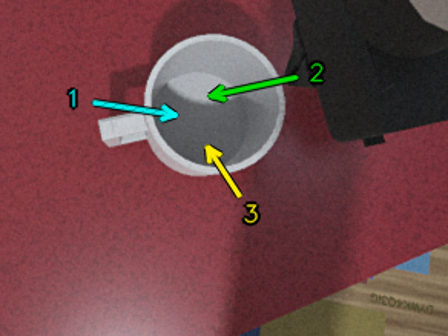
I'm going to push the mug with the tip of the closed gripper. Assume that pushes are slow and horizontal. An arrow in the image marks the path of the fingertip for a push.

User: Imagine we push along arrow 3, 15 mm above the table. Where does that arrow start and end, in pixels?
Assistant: From [239, 195] to [207, 147]

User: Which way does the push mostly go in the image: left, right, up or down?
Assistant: up

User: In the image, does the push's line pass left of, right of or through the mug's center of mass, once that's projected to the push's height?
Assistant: Through it

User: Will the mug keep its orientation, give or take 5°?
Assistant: Yes.
